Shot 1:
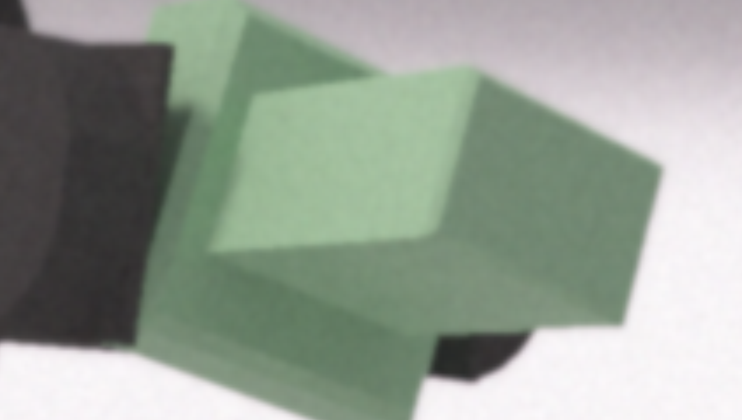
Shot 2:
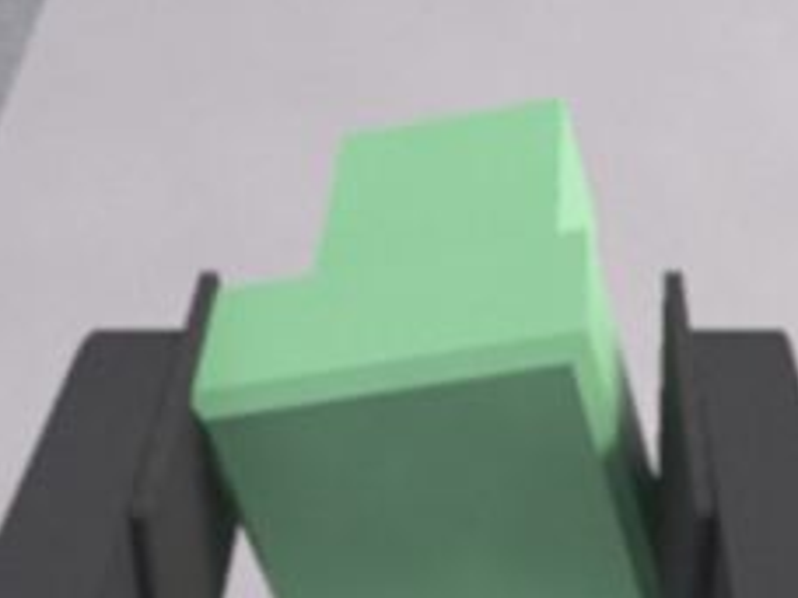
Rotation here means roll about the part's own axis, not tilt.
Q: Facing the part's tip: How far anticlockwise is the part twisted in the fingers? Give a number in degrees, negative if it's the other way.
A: -13

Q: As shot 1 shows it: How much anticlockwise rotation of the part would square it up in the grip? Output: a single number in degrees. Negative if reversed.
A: 13

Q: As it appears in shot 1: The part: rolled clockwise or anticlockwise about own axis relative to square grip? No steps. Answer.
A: Clockwise
